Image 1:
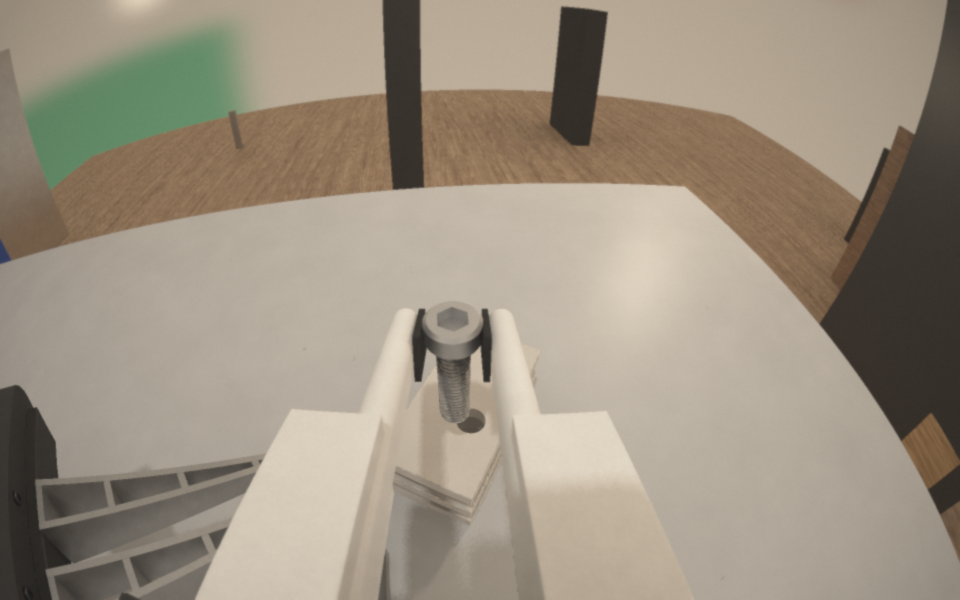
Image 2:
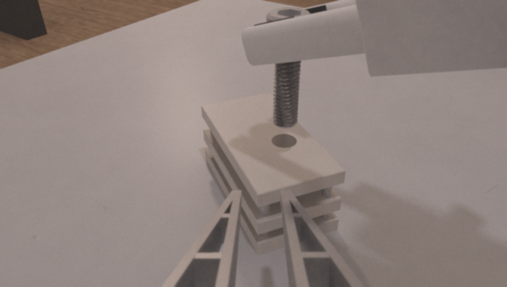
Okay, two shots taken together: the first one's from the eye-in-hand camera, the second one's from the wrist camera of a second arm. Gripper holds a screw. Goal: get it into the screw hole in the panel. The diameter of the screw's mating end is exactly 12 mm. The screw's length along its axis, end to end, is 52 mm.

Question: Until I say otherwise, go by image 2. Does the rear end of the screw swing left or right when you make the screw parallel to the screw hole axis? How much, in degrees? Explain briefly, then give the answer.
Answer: Bottom at x=285, y=122
50 mm back along its center line: x=289, y=16
If it were straight, that would be at x=289, y=16
The difference has a component of 0.0 px left
At about 2.46 px/mm, that's 0.0 / 2.46 = 0.0 mm
Its rear end leans asin(0.0 / 50) = 0° that way
Final answer: 0°

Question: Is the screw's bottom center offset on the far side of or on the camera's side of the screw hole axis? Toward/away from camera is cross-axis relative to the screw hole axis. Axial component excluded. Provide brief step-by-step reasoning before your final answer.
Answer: Image 2: bottom at x=285, y=122, screw hole at x=284, y=140
Image 1: bottom at x=454, y=411, screw hole at x=470, y=420
Let g be the gap along the axis, d the offset away from image 2's camera, and s the offset to the right in image 2
s ≈ 0.1 mm
In image 2 it looks 8.7 mm out along the axis: 0.84 g + 0.55 d = 8.7
In image 1 it looks -6.5 mm across the axis (right is positive): 0.76 d + 0.65 s = -6.5
Solving: g = 16.0 mm, d = -8.6 mm
Final answer: Camera's side
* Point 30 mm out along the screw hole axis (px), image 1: x=472, y=379
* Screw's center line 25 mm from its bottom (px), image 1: x=453, y=373
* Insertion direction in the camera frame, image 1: [-0.03, 0.75, 0.66]
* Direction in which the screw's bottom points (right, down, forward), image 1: [-0.03, 0.75, 0.66]
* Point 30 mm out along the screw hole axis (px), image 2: x=286, y=87
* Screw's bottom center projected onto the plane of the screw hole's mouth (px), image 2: x=284, y=150
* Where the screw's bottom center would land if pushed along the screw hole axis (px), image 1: x=455, y=431

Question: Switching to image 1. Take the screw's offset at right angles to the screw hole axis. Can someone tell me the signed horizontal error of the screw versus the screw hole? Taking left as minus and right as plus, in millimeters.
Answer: -6.7 mm

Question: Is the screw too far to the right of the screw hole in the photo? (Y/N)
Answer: N
